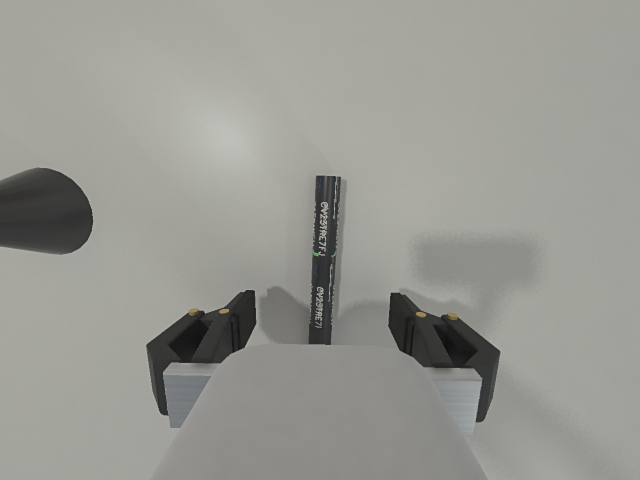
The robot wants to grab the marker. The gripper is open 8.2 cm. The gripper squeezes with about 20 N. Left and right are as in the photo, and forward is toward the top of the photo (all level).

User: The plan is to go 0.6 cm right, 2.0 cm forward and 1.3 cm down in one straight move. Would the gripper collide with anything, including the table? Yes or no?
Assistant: No
